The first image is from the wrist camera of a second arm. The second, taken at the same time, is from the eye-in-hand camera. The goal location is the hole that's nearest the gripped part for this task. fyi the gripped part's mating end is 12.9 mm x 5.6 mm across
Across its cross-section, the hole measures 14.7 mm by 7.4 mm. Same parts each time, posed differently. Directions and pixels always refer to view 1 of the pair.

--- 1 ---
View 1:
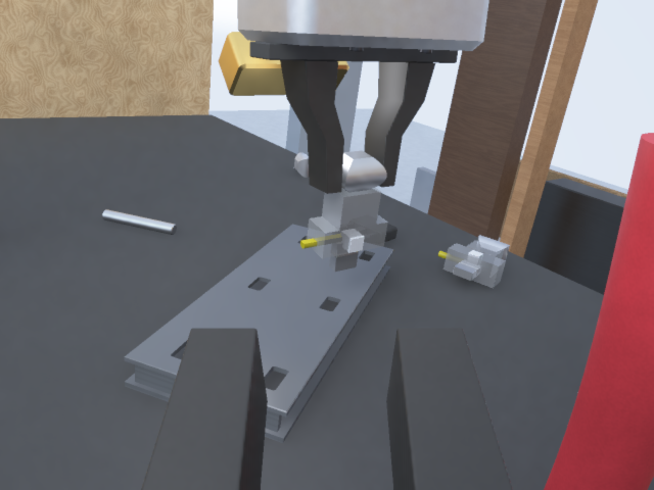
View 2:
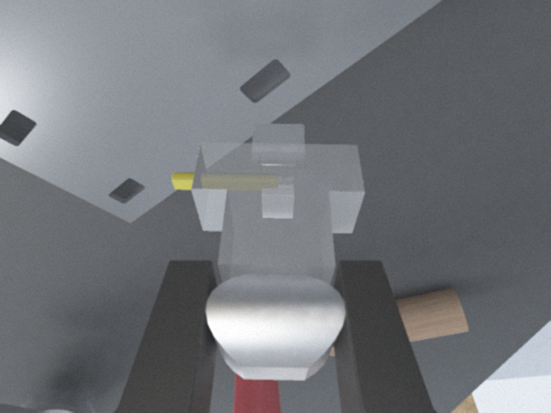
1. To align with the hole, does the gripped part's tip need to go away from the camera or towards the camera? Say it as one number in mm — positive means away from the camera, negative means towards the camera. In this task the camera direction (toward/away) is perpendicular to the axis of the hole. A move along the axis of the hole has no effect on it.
-1
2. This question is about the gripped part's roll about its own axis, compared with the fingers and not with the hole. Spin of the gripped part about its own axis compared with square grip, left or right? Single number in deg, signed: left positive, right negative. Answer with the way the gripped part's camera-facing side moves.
+0.2
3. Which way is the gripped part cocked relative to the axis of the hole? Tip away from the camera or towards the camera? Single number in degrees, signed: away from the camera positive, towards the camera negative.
+5.2
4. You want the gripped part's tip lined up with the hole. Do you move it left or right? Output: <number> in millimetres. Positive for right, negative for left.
-3
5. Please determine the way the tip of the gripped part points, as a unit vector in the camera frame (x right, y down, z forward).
[-0.10, 0.88, 0.47]

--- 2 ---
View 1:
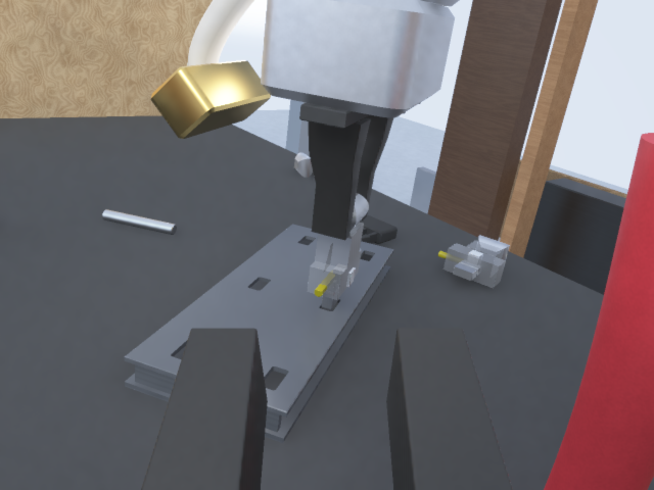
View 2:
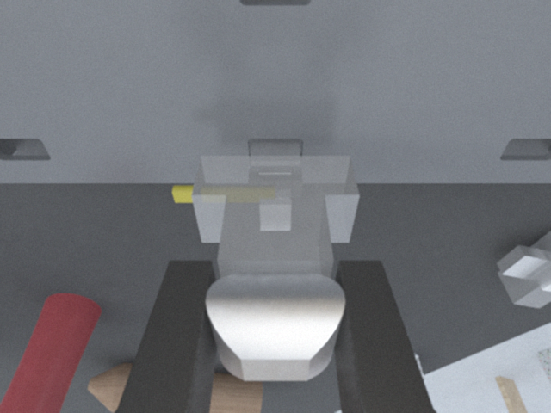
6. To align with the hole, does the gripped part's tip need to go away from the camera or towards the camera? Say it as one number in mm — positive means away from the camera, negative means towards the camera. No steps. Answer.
0
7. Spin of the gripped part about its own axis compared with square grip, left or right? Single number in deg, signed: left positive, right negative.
0.0
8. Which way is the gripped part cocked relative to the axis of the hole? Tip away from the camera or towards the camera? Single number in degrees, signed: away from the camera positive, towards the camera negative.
0.0
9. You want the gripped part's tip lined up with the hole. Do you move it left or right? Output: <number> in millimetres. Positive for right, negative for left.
0
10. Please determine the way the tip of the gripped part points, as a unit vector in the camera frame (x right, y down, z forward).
[-0.13, 0.91, 0.39]

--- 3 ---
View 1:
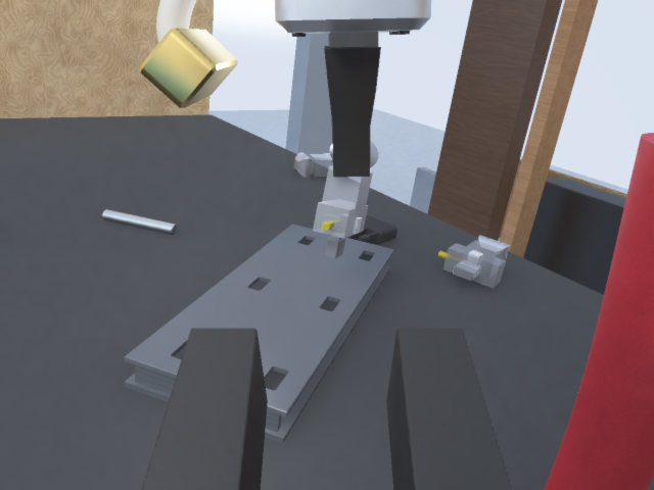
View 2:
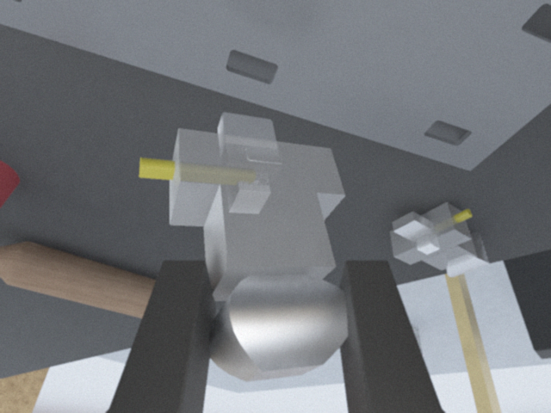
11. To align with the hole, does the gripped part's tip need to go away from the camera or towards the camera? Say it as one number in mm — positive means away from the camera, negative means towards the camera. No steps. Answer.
-1
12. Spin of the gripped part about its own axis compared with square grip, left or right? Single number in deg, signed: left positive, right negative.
+20.1
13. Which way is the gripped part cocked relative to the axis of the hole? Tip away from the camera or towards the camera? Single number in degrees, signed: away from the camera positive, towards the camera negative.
-12.4
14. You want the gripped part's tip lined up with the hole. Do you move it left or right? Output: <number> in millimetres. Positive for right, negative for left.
+2
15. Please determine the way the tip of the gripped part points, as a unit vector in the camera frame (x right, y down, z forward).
[-0.19, 0.96, 0.19]
